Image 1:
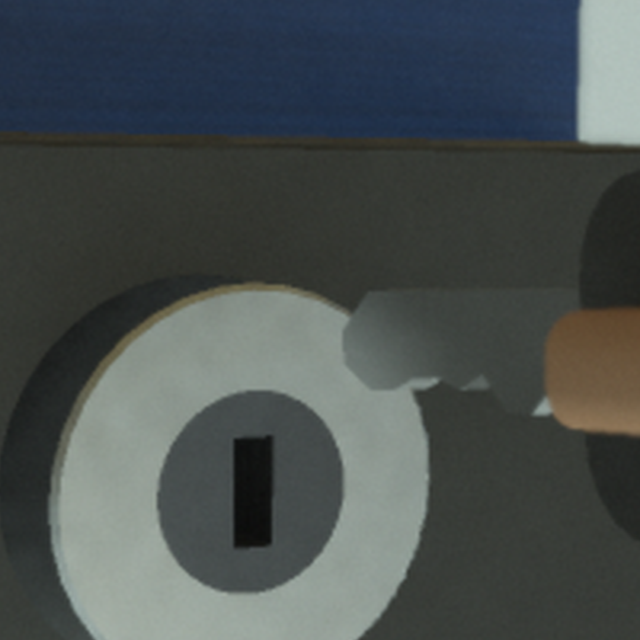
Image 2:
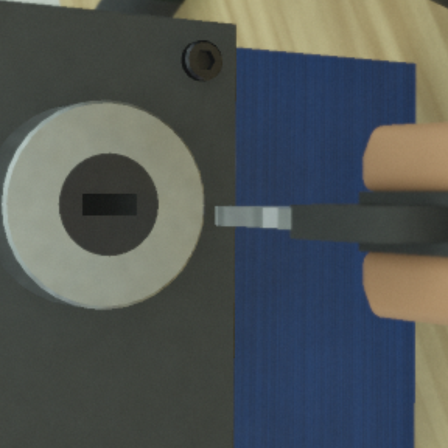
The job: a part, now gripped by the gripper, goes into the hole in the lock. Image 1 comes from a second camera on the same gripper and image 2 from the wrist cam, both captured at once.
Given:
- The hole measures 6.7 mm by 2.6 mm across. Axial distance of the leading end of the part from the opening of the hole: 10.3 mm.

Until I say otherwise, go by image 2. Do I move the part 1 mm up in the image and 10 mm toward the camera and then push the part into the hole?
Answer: No. Swing the part's rear end 4° toward the camera, pivoting on its leading end. Then make that move, and push it straight in.
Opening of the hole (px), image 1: (252, 492)
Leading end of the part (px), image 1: (360, 346)
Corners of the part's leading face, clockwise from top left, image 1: (342, 330), (376, 328), (377, 361), (343, 363)
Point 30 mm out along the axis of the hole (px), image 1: (530, 570)
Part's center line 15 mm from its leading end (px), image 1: (507, 351)
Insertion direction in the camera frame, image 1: [-0.64, -0.07, 0.77]
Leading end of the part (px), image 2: (222, 215)
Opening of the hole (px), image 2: (109, 204)
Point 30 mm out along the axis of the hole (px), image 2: (223, 203)
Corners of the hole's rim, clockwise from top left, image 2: (82, 193), (136, 194), (136, 215), (82, 215)
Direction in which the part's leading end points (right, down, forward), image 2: [-0.65, 0.00, 0.76]
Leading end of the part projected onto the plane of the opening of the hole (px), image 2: (185, 215)
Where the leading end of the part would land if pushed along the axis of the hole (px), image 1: (273, 330)
